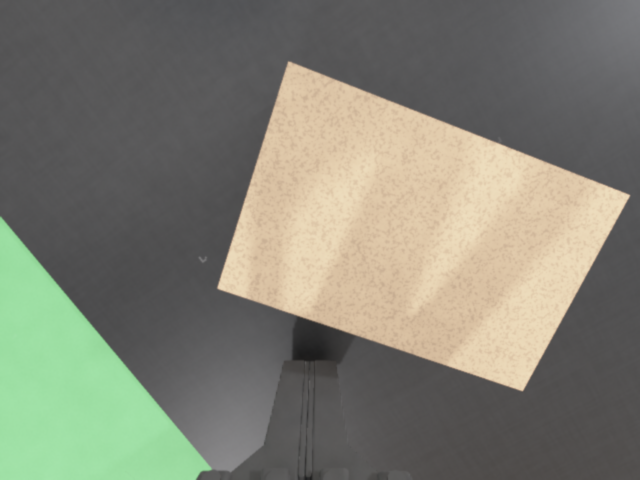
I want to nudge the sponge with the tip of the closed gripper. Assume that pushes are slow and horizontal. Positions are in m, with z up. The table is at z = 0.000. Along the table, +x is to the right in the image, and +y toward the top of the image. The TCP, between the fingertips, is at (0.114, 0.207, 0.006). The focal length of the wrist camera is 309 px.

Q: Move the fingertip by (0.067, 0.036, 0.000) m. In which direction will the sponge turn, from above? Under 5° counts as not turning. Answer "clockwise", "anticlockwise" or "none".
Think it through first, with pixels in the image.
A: The push goes from (309, 374) to (503, 281).
In the image, it goes mostly right.
The center of mass is at (404, 234). Projected to the push's height, it's at (398, 231).
The push's line passes below the center of mass.
Pushing right, below the center of mass, turns it counterclockwise.
Answer: anticlockwise
